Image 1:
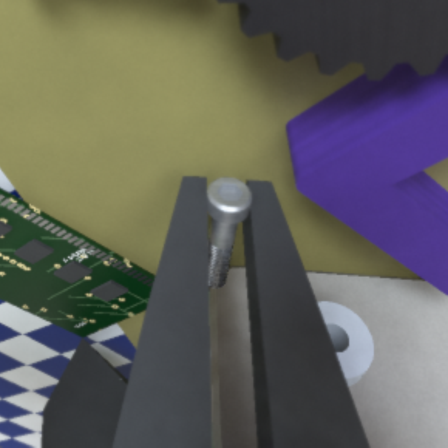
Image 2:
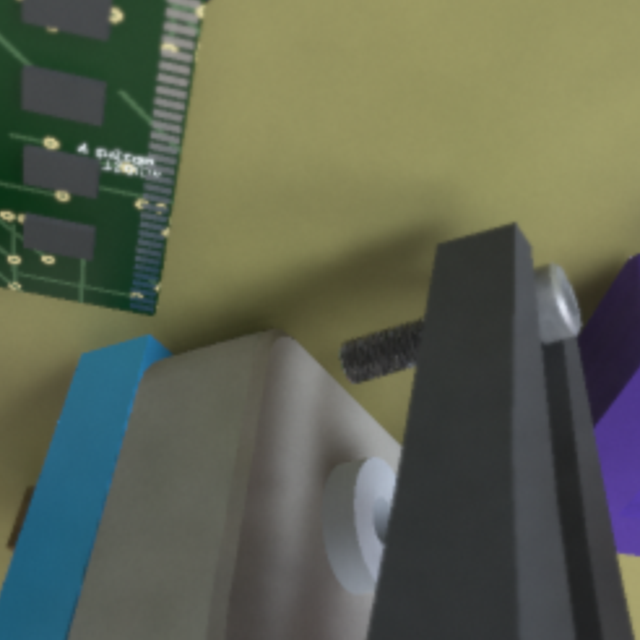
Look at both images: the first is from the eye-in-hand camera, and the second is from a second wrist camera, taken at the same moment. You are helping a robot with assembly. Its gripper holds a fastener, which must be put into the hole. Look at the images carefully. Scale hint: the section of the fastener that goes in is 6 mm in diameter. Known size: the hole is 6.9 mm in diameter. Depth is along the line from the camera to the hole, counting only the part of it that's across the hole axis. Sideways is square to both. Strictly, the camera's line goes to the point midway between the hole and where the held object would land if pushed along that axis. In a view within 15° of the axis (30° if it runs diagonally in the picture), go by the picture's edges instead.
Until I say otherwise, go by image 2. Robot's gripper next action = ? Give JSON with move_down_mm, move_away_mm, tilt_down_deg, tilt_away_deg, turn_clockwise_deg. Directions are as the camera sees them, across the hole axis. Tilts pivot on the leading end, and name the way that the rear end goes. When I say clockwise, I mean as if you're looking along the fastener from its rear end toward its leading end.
{"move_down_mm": 21.6, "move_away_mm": 21.9, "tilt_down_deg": 2, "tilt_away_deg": -2, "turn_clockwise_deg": 0}
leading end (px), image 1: (214, 278)
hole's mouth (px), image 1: (334, 337)
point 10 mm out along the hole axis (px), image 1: (345, 318)
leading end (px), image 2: (349, 363)
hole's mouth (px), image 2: (383, 521)
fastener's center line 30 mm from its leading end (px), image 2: (556, 300)
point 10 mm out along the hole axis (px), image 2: (442, 510)
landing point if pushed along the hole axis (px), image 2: (286, 378)
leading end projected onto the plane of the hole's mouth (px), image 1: (210, 298)
